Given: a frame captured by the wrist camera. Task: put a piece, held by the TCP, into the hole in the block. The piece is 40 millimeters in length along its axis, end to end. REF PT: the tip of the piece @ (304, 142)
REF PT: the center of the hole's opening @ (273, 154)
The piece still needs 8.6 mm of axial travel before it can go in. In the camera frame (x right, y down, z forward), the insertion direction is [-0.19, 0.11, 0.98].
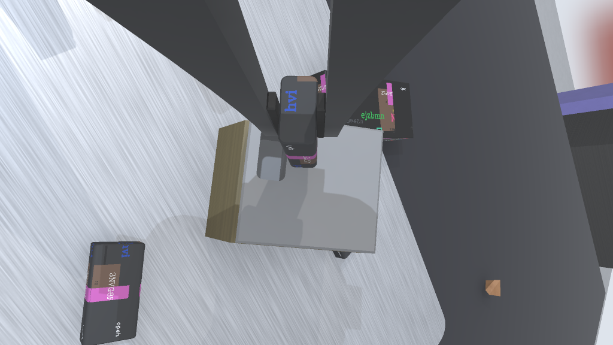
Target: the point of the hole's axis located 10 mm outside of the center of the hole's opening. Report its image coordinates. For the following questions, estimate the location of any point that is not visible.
(275, 150)
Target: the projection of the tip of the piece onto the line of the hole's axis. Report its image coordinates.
(275, 150)
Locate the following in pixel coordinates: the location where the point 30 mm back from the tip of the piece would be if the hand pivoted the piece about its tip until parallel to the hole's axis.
(321, 123)
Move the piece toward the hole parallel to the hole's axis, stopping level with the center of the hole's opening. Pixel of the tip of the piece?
(300, 146)
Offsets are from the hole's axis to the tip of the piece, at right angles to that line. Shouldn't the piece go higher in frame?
No
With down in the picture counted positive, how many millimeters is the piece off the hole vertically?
-4 mm
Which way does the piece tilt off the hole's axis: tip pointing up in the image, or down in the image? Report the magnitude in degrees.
Down, 2°
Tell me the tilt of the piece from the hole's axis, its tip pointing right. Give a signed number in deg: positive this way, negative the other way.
13
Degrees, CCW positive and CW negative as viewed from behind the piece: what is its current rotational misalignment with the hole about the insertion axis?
4°
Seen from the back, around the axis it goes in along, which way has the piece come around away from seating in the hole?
Counterclockwise
